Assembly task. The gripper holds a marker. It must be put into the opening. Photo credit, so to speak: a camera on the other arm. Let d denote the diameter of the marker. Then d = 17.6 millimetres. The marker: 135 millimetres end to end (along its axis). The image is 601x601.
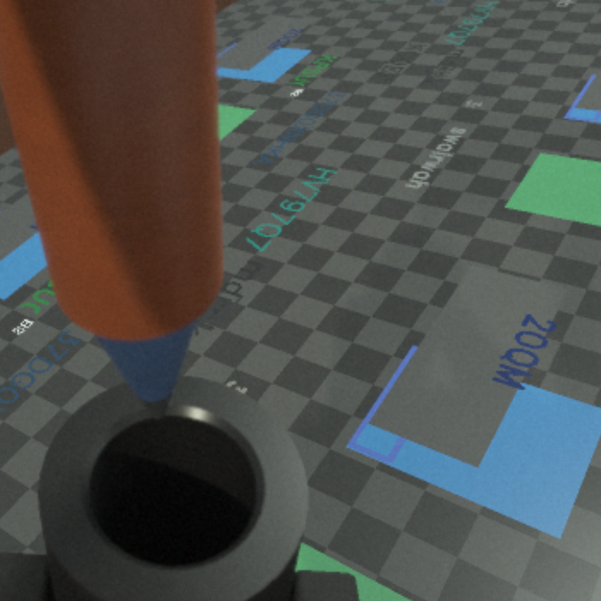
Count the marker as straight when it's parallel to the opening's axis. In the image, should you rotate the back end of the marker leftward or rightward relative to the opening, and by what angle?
Rightward, 4°

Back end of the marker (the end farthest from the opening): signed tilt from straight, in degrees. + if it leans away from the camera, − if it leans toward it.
-4°

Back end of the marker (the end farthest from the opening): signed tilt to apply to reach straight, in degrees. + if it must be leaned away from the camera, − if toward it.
4°

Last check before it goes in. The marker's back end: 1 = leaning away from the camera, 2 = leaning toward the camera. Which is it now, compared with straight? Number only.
2

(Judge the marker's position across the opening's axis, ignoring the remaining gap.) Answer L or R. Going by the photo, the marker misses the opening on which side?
L

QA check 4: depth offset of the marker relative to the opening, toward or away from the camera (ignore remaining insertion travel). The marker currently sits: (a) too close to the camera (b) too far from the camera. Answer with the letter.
b
